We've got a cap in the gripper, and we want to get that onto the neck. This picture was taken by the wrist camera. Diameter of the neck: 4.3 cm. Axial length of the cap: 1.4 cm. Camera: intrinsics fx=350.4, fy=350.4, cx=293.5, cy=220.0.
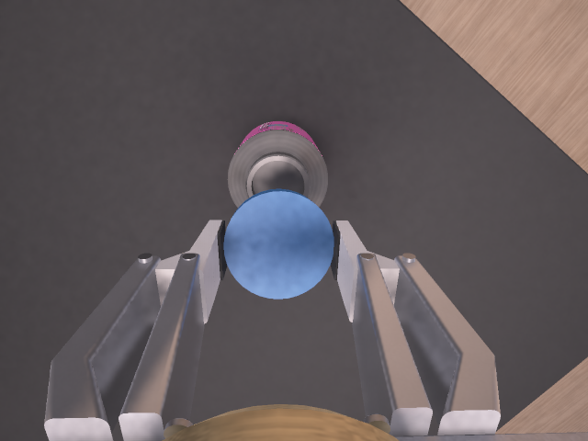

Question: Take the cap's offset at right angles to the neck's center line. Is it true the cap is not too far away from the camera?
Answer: No
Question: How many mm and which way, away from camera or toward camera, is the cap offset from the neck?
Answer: 7.7 mm away from the camera.
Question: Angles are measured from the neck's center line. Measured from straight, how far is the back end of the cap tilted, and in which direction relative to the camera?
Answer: 12°, toward the camera
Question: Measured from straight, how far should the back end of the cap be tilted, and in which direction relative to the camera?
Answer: 12°, away from the camera
